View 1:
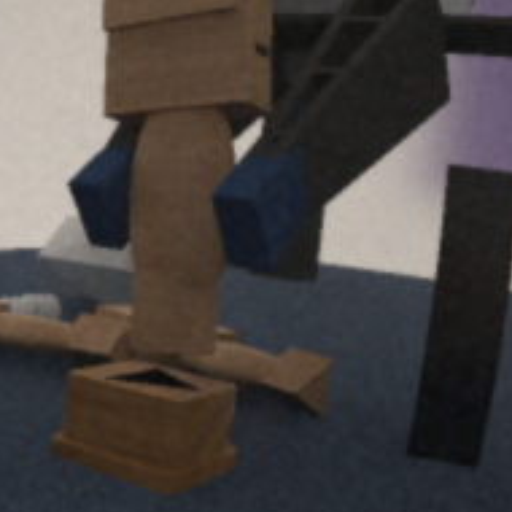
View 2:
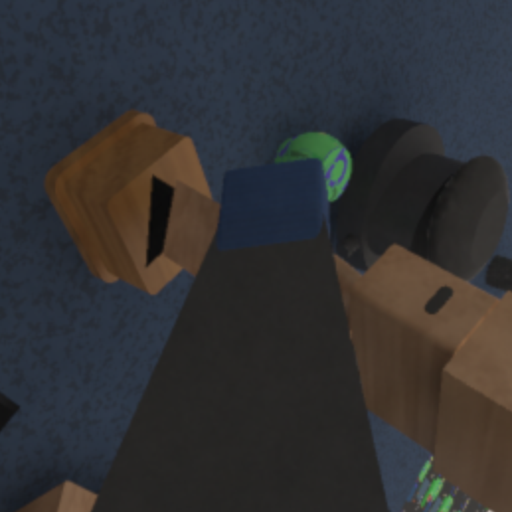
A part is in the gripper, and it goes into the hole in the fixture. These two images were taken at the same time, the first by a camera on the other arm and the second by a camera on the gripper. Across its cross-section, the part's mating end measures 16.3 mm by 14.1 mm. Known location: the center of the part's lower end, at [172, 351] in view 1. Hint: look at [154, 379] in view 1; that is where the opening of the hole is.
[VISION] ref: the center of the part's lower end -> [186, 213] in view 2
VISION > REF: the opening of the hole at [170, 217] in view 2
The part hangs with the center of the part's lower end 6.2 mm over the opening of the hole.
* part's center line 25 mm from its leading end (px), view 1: [180, 223]
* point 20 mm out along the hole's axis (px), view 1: [166, 278]
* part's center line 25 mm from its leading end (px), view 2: [279, 270]
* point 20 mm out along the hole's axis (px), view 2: [242, 248]
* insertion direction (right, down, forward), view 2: [-0.79, -0.32, 0.53]
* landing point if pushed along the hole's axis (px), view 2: [165, 204]
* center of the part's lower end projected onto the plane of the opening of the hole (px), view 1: [168, 382]
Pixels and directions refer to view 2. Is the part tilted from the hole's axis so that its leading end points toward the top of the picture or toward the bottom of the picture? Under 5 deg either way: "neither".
up
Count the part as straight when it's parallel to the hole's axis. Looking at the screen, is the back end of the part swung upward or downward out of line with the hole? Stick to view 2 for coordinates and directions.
downward
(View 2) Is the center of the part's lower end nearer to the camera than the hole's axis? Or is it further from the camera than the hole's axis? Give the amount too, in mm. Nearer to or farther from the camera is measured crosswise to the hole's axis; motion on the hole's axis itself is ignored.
nearer, 2.8 mm
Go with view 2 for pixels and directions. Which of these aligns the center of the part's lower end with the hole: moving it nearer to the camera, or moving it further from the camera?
further
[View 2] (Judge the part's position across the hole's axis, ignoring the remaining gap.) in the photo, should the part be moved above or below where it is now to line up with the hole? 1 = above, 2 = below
2
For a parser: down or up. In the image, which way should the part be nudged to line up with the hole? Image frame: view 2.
down
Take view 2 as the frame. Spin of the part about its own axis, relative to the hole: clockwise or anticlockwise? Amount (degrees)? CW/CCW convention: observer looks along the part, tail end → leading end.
0 deg
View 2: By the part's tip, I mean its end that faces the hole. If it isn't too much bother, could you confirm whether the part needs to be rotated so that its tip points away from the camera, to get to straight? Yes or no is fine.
Yes
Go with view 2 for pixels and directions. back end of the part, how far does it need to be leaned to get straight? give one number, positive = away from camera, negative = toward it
-2°
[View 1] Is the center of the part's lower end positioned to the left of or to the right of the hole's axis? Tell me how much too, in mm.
right, 2.9 mm
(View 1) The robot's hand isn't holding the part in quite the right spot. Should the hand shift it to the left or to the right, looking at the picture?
It should shift it to the left.
